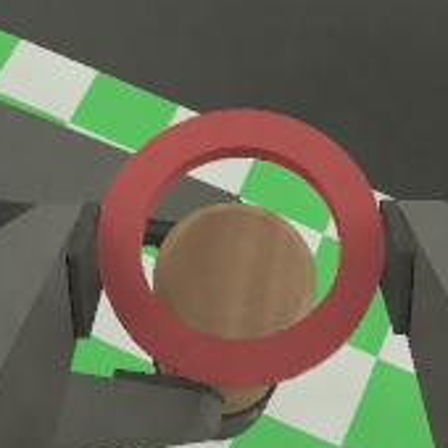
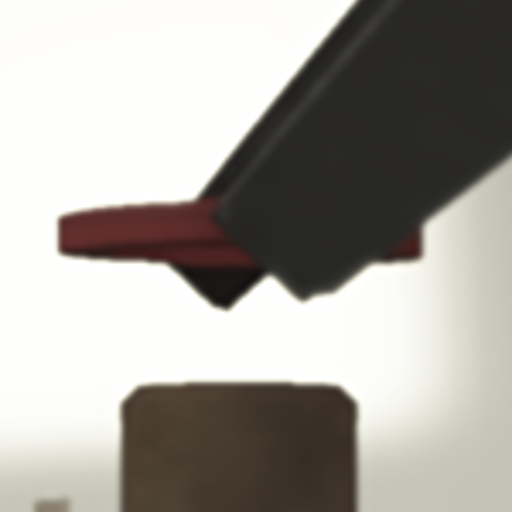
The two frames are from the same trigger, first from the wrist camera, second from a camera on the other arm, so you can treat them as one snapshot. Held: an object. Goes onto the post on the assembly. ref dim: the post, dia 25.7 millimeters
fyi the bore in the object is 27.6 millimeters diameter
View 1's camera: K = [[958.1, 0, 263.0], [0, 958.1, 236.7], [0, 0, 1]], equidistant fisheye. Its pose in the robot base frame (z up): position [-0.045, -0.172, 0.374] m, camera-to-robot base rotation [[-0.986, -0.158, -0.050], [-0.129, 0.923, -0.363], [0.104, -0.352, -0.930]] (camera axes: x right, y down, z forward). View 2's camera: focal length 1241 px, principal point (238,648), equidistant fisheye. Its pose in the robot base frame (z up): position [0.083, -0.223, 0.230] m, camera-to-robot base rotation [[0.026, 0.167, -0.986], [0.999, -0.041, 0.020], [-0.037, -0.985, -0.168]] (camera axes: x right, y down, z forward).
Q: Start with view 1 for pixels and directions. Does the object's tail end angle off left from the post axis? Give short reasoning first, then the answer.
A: Leading end at (240,248)
10 mm back along its center line: (240,225)
If it were straight, that would be at (245,225)
The difference has a component of 5.3 px left
At about 7.73 px/mm, that's 5.3 / 7.73 = 0.7 mm
Its tail end leans asin(0.7 / 10) = 4° that way, so its leading end points right
Final answer: Yes

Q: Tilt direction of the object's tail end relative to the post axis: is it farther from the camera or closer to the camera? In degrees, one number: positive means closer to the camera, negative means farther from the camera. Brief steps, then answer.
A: If it were straight, the object would be seen about 18° from end-on
It's seen about 18° from end-on
Its tail end leans 18 - 18 = 0°
Final answer: 0

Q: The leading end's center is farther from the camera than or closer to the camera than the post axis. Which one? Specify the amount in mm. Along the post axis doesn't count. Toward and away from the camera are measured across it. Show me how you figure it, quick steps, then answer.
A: View 1: leading end at (240,248), post at (236,276)
View 2: leading end at (239,256), post at (238,382)
Let g be the gap along the axis, d the offset away from view 1's camera, and s the offset to the right in view 1
s ≈ -0.2 mm
In view 1 it looks 3.9 mm out along the axis: 0.29 g + 0.96 d = 3.9
In view 2 it looks 13.6 mm out along the axis: 1.0 g - 0.04 s = 13.6
Solving: g = 13.6 mm, d = 0.0 mm
Final answer: 0.0 mm

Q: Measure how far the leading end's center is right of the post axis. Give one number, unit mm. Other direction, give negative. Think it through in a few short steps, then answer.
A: Leading end at (240,248), post at (236,276)
Gap along the axis ≈ 13.6 mm
Pushed straight on, it lands at (234,276)
Its miss has a component of 1.5 px left
Scale that way ≈ 6.55 px/mm
Offset = 1.5 / 6.55 = 0.2 mm
Final answer: -0.2

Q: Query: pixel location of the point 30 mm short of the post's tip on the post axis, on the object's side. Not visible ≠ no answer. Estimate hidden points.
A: (251,207)

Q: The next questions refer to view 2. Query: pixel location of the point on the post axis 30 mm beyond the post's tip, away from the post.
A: (238,110)

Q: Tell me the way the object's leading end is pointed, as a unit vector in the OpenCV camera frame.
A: [-0.01, 0.97, 0.24]

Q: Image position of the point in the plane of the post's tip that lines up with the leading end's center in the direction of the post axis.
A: (239,382)
